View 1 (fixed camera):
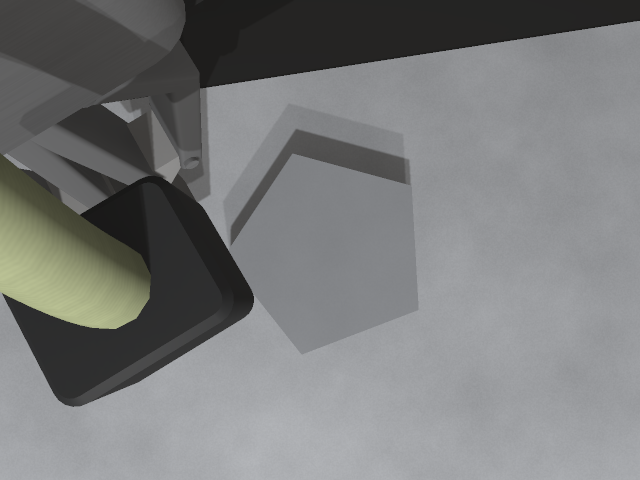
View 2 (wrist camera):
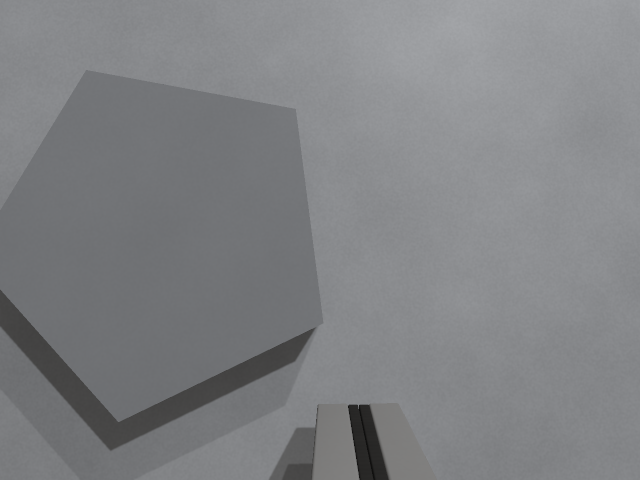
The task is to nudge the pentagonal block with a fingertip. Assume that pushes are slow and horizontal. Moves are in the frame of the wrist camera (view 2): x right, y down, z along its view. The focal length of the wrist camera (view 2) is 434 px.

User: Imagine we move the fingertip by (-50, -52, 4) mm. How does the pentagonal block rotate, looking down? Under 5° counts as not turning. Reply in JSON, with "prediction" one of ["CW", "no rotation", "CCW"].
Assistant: {"prediction": "no rotation"}

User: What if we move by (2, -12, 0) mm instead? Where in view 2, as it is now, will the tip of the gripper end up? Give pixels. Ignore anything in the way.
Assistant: (366, 393)
